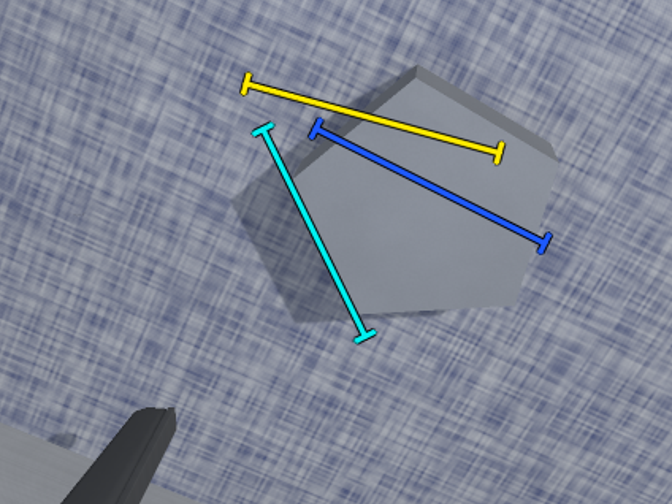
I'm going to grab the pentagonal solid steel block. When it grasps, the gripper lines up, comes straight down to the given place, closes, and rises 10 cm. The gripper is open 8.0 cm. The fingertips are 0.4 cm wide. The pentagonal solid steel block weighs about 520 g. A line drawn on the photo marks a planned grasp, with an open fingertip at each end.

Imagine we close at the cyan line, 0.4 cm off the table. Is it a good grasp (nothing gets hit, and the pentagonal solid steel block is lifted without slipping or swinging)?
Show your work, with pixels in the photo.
Open fingertips: [262, 129] and [365, 336]
Way in: clear.
Between the pads: nothing. They close 0.4 cm to the side of it.
Answer: No
